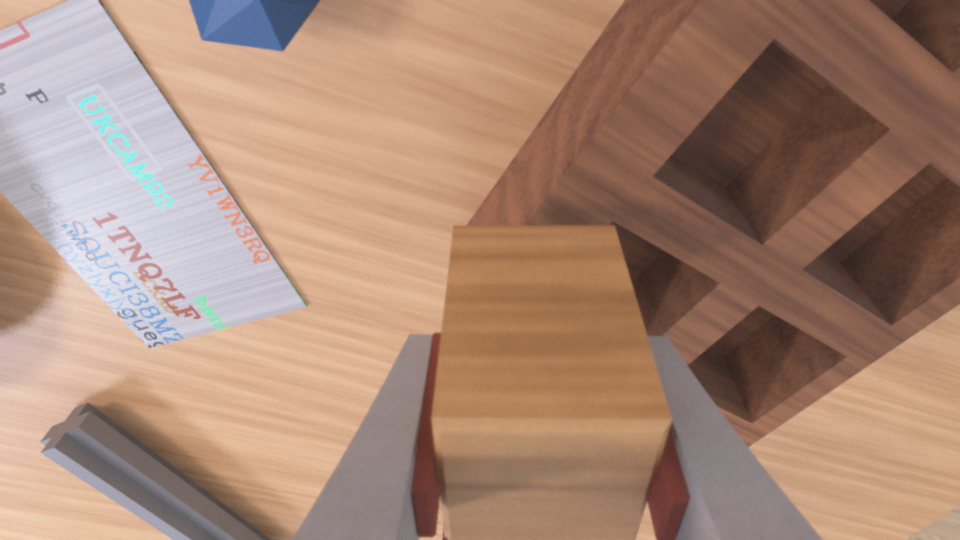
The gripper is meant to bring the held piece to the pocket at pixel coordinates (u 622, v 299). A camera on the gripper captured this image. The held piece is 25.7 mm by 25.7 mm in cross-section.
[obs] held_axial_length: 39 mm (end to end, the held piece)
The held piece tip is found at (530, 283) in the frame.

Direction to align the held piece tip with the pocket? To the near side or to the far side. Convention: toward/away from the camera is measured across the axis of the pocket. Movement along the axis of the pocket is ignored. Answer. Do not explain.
far side
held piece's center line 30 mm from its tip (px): (540, 427)
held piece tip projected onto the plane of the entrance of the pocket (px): (528, 250)
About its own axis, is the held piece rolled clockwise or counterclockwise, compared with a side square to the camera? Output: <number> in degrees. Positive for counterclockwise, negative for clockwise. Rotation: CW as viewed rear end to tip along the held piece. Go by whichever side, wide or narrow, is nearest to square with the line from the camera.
-5
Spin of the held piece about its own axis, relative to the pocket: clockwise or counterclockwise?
counterclockwise
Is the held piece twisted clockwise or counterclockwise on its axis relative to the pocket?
counterclockwise
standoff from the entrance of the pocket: 1.01 cm
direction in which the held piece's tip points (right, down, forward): [0.02, -0.61, 0.79]
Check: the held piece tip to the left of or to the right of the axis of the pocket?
left
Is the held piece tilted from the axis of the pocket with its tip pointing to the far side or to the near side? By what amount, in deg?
near side, 1°
